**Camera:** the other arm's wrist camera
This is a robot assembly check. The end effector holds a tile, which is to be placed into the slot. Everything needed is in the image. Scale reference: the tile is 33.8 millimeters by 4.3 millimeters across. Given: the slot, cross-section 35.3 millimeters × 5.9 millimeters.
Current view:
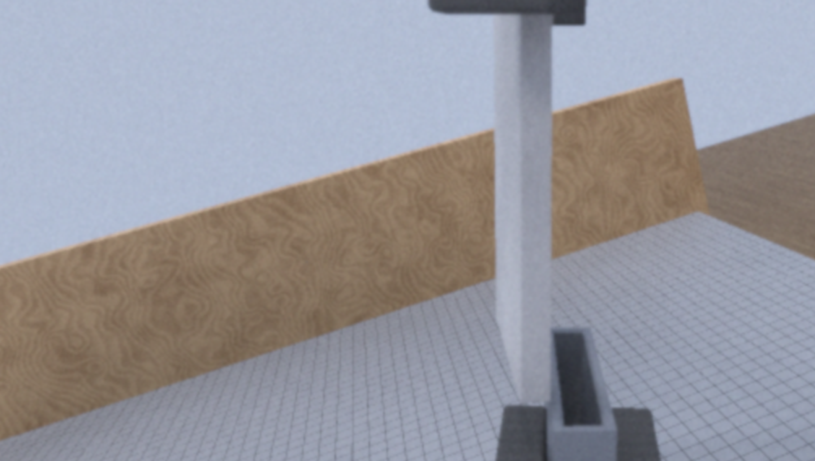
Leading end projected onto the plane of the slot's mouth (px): (519, 372)
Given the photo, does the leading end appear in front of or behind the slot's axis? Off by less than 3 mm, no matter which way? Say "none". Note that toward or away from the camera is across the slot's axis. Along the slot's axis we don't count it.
none
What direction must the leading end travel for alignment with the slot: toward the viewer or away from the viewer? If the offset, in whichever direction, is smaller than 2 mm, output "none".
none
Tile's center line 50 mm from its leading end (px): (518, 56)
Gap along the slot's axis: 3.1 mm
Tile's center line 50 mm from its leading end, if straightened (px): (518, 56)
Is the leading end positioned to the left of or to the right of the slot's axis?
Left
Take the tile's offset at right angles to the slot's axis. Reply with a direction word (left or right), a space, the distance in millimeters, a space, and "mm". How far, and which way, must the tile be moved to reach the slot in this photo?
right 9.4 mm
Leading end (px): (519, 354)
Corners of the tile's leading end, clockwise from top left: (496, 318), (518, 317), (550, 401), (521, 404)
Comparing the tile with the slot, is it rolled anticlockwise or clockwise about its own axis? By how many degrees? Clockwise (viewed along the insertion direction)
Anticlockwise, 8.1°
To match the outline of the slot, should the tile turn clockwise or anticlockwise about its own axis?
Clockwise
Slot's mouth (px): (574, 370)
